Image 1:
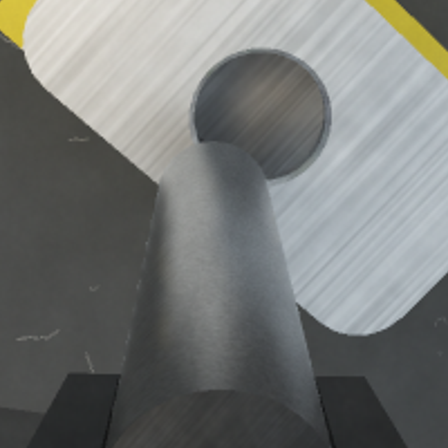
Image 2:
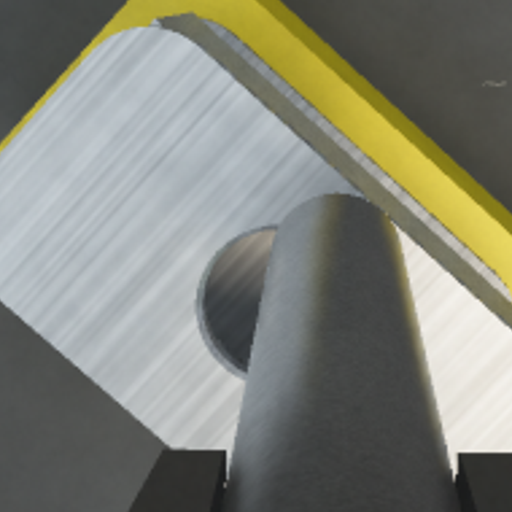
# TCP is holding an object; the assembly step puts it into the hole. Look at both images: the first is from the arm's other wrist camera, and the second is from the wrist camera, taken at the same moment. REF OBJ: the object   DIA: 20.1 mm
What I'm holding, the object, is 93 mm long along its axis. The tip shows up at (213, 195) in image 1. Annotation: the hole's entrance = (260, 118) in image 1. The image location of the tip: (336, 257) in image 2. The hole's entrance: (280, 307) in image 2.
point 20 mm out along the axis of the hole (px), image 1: (271, 146)
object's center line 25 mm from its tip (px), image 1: (214, 239)
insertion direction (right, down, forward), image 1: [-0.07, -0.21, 0.98]
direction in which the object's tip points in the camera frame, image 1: [-0.04, -0.17, 0.99]
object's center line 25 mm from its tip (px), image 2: (337, 314)
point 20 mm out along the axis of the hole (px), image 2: (268, 348)
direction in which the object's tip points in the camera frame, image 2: [-0.04, -0.17, 0.99]
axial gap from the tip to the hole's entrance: 11.7 mm
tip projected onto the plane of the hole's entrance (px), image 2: (338, 239)
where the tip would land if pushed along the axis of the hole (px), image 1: (210, 176)
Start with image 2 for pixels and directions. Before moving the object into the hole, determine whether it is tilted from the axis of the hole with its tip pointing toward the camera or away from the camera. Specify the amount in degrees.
toward, 2°
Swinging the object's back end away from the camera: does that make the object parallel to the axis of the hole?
no
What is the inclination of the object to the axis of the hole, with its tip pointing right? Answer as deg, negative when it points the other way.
-2
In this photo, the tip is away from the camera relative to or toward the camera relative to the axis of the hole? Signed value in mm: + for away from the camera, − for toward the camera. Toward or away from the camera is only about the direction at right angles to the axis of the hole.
-13.1
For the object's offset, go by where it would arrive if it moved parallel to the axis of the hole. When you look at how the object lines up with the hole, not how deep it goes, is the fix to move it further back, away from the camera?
Yes
